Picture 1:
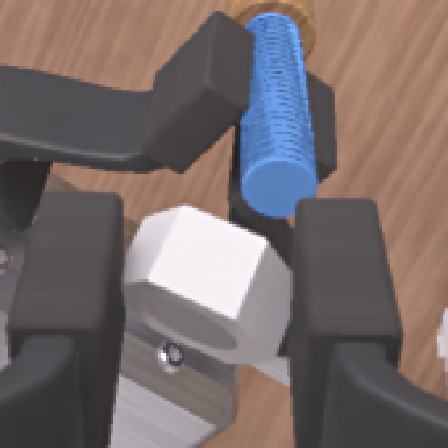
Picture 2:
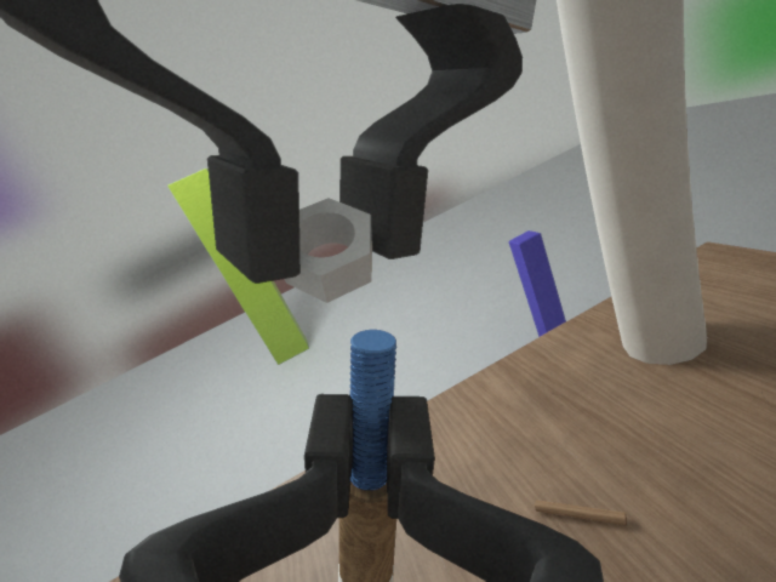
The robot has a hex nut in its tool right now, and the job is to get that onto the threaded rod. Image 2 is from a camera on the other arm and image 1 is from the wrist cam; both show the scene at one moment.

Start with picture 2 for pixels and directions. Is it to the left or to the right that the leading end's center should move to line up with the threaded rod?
right
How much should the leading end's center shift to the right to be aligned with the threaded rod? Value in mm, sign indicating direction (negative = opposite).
8.8
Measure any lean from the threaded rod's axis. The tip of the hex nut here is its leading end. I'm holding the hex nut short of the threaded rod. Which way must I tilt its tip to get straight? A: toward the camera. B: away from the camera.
A
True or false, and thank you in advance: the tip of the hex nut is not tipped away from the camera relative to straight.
False
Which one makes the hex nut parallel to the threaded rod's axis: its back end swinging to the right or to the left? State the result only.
right
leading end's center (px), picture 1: (222, 249)
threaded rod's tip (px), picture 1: (279, 189)
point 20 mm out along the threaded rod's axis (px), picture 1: (286, 313)
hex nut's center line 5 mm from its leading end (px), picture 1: (203, 292)
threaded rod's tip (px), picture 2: (373, 339)
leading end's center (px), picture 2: (330, 264)
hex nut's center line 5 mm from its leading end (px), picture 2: (327, 247)
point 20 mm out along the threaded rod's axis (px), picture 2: (376, 247)
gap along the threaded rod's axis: 16.3 mm
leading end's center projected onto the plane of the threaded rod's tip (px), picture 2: (331, 338)
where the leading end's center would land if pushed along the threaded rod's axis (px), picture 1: (225, 154)
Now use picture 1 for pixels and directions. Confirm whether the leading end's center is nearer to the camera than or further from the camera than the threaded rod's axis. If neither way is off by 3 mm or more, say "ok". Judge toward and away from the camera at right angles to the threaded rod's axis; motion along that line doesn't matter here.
nearer
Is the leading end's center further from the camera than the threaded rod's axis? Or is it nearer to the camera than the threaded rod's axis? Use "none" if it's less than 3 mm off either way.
nearer
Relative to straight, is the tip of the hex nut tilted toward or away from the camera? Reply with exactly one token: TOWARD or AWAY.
TOWARD
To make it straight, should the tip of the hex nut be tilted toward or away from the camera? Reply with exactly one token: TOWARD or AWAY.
AWAY
